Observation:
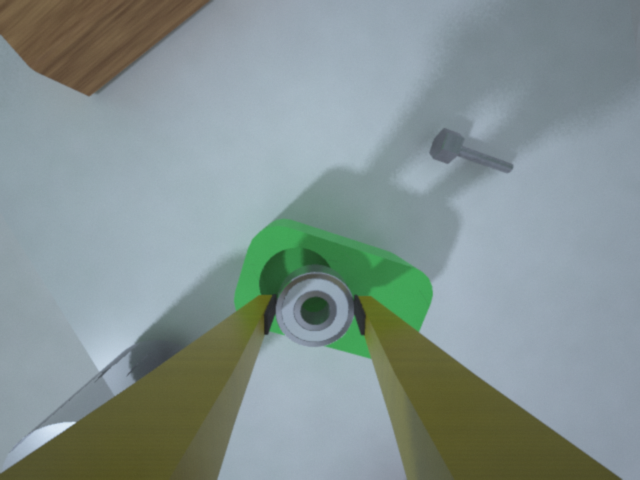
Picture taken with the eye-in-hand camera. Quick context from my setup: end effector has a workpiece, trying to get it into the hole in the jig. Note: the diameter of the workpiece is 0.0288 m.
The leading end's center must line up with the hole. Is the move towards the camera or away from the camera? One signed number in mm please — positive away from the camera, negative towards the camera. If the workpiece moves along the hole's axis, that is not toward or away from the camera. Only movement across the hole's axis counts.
-6.5
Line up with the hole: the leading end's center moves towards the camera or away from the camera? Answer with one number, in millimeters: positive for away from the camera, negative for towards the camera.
-6.5
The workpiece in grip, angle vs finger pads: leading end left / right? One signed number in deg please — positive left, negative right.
2.9
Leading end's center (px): (314, 299)
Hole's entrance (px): (297, 284)
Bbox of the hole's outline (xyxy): [259, 247, 334, 319]
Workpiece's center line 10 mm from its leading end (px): (315, 310)
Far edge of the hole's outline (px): (298, 319)
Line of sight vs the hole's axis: 19.3 degrees
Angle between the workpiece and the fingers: 2.9 degrees
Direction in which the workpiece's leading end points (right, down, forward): [-0.06, -0.17, 0.98]
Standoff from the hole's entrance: 0.2 mm
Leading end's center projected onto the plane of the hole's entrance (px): (314, 299)
